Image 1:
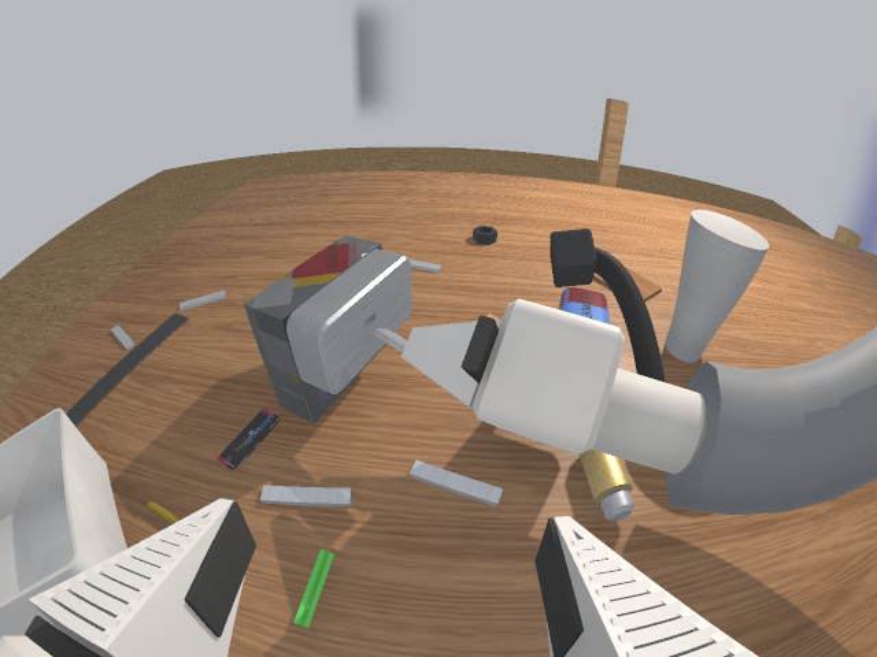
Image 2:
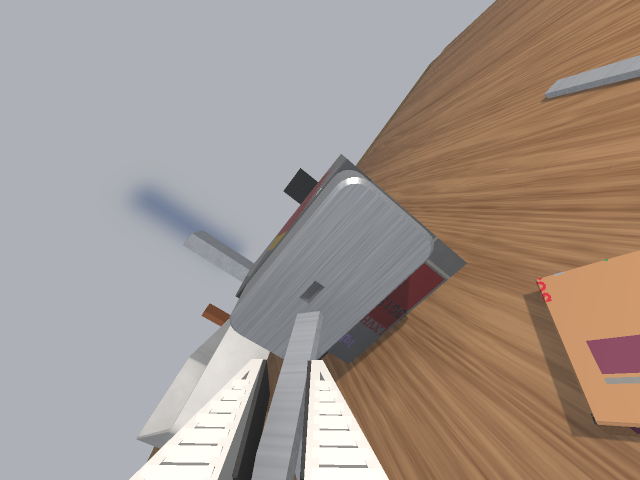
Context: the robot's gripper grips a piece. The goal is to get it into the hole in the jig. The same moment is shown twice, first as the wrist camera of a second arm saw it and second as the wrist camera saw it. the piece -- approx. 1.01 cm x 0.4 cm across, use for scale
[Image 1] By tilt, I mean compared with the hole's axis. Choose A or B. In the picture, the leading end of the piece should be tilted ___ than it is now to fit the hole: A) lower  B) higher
A
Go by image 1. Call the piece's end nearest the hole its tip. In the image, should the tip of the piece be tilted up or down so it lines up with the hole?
down
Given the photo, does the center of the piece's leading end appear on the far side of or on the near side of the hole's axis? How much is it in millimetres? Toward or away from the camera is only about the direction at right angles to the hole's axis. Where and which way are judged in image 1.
Near side, 1.0 mm
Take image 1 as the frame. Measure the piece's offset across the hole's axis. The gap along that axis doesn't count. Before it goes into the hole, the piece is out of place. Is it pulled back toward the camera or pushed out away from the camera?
Pulled back
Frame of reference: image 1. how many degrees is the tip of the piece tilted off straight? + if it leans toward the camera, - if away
-10.5°
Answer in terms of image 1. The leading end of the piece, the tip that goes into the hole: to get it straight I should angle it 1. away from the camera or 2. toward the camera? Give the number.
2
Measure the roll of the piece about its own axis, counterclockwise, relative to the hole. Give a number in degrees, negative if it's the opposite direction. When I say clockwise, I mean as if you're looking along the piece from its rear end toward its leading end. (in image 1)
-31.2
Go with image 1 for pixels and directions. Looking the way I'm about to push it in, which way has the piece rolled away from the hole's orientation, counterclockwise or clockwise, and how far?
Clockwise, 31.2°.
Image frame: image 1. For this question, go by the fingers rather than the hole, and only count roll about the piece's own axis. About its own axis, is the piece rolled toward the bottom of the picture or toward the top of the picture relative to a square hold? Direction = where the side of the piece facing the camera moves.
Down
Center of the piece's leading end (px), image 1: (380, 332)
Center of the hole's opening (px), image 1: (370, 320)
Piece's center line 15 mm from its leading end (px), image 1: (399, 343)
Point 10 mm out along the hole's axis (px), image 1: (384, 325)
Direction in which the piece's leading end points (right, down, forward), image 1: [-0.76, -0.41, 0.51]
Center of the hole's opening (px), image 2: (311, 292)
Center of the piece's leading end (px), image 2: (310, 315)
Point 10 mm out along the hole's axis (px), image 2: (310, 307)
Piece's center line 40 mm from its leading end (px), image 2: (281, 436)
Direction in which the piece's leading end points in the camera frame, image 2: [0.16, -0.55, 0.82]
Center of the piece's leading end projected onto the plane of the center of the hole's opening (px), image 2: (311, 300)
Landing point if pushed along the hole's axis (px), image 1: (367, 327)
